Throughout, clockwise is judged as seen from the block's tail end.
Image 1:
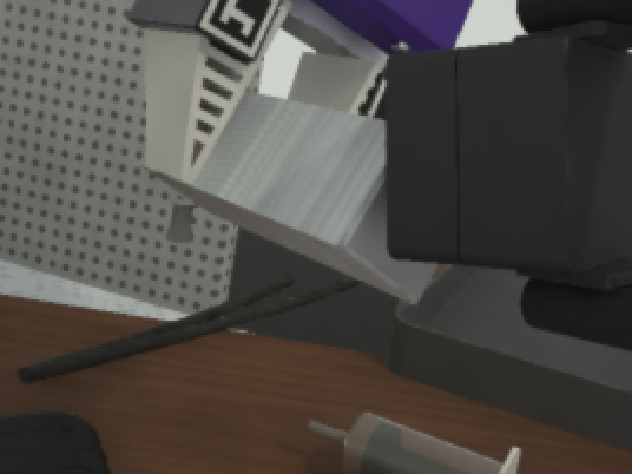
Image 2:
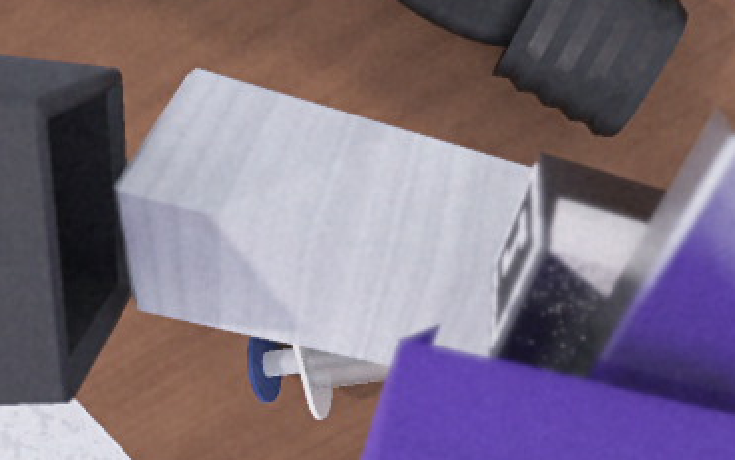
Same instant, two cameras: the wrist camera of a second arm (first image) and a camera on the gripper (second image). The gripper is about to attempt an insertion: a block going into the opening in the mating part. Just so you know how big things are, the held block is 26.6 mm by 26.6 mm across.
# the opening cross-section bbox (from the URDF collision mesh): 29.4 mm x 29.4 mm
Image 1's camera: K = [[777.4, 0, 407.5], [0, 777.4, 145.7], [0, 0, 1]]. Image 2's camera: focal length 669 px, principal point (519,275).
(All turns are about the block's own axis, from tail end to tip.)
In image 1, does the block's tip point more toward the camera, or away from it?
Toward
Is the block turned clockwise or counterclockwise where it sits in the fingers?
Counterclockwise
